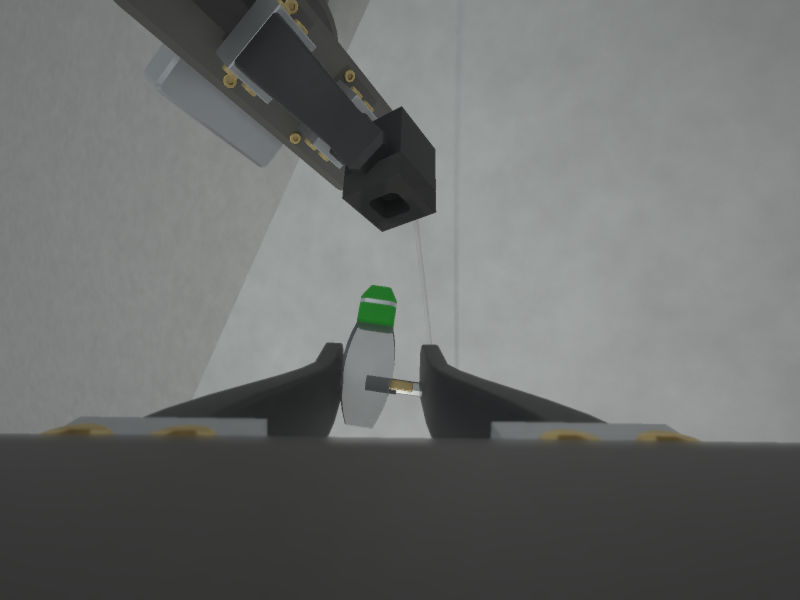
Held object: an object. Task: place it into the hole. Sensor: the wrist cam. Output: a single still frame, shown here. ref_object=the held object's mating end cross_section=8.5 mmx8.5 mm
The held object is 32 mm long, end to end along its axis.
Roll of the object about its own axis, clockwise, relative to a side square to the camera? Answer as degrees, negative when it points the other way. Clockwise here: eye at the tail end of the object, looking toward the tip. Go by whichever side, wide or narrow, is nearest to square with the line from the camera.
-4

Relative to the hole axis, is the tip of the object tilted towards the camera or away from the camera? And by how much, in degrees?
4° towards

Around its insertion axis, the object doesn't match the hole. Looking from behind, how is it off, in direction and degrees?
Clockwise by 36°

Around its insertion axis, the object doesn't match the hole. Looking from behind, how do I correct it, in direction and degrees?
Counter-clockwise by 36°

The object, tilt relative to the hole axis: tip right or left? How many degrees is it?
6° right

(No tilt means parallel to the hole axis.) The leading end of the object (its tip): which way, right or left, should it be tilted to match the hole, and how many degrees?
Left, 6°

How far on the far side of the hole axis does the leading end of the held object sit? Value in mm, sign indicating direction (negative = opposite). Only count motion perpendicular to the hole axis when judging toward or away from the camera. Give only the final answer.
-2

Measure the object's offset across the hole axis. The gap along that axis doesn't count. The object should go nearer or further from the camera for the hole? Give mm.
Further, 2 mm.

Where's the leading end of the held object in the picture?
(381, 290)

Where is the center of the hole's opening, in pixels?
(390, 206)

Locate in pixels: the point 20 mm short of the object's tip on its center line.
(367, 370)

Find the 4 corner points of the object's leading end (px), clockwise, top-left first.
(370, 284), (391, 287), (391, 295), (371, 292)

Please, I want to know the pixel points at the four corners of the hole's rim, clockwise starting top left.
(366, 203), (394, 191), (413, 210), (385, 220)

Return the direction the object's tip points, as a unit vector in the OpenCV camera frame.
[0.14, -0.92, 0.36]

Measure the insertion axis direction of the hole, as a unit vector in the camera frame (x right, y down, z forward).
[0.02, -0.90, 0.43]

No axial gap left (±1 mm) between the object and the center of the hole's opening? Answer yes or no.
No

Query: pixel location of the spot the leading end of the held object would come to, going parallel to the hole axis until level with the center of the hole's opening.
(385, 202)

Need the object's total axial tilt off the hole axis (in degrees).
8
